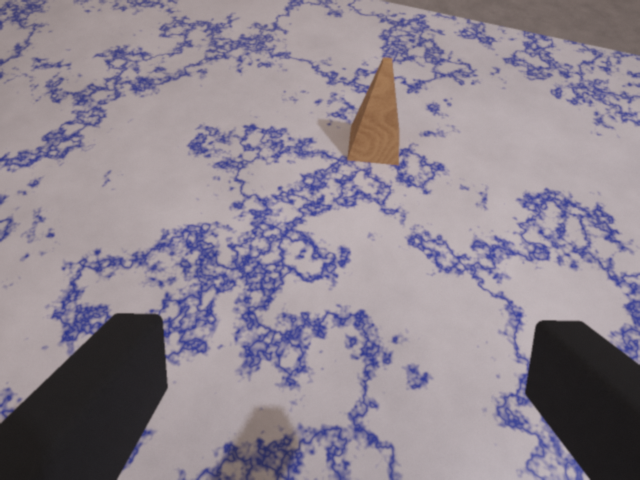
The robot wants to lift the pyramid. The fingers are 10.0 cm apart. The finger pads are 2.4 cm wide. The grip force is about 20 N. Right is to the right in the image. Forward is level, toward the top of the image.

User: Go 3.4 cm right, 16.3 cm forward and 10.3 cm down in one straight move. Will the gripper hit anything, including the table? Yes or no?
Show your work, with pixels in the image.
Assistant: Path of the gripper's tip: (348, 353) to (379, 177)
Height above the table: 14.5 cm to 4.2 cm
Nothing is in the way.
Answer: No
